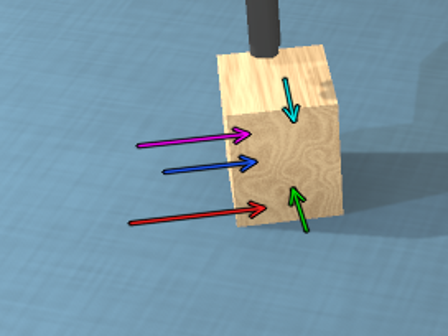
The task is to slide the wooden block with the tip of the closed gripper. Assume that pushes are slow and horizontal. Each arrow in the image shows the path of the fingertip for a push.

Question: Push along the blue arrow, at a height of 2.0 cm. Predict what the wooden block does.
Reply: It slides, and turns counterclockwise by about 5° (seen from above).
